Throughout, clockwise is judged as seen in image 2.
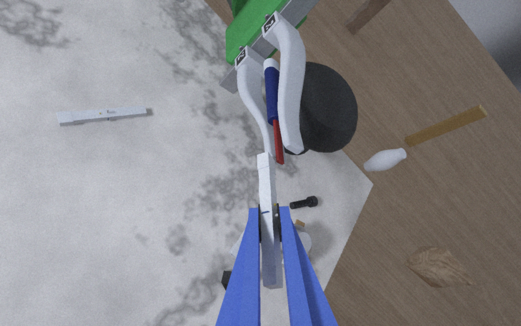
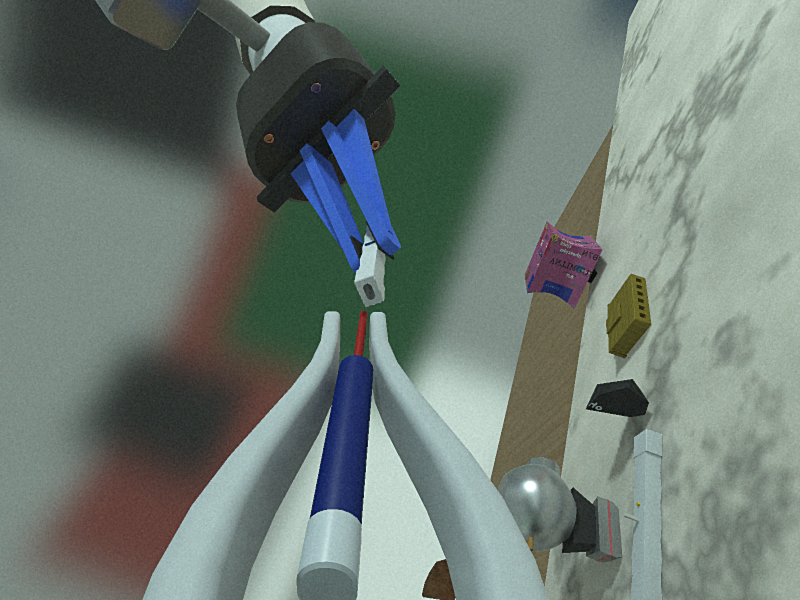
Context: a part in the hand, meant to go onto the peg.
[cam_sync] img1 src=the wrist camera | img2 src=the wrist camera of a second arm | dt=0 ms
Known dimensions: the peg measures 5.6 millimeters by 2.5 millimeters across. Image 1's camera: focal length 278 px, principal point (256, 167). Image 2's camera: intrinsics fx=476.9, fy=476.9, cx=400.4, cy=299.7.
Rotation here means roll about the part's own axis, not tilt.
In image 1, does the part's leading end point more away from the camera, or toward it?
away

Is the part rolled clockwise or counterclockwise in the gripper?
clockwise

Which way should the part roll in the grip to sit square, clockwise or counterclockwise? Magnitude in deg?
counterclockwise, 21.9°
